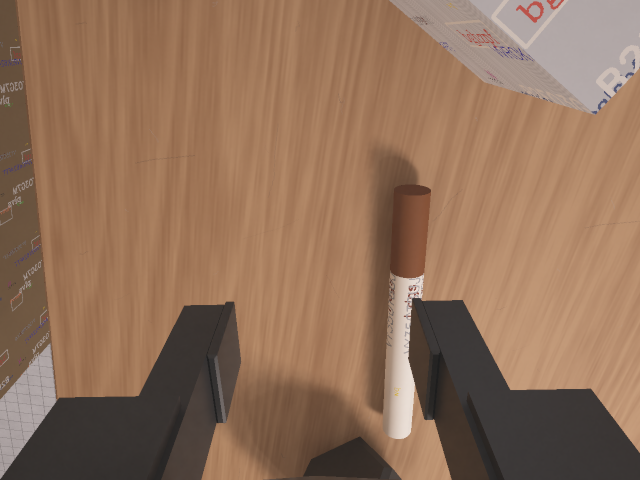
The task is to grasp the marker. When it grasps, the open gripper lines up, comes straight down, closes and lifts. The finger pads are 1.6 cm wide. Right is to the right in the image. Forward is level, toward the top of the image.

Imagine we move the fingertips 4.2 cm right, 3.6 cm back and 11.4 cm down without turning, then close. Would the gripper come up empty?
No

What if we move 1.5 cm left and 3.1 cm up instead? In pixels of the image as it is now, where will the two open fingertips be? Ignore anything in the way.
[112, 446] and [349, 442]

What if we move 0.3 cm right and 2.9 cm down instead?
[265, 271] and [401, 268]

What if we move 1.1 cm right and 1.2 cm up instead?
[282, 366] and [474, 363]
